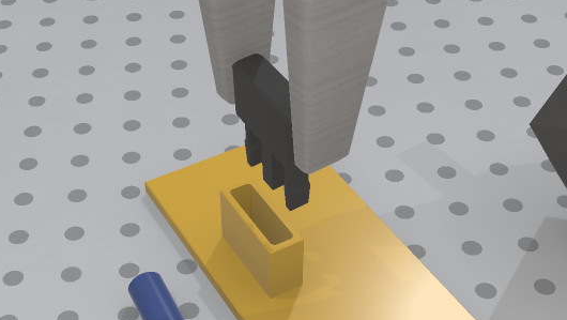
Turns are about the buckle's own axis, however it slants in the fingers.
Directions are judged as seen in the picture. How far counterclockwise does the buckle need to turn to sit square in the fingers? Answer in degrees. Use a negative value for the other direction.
3
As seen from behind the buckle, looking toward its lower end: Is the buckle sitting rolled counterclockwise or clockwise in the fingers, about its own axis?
clockwise
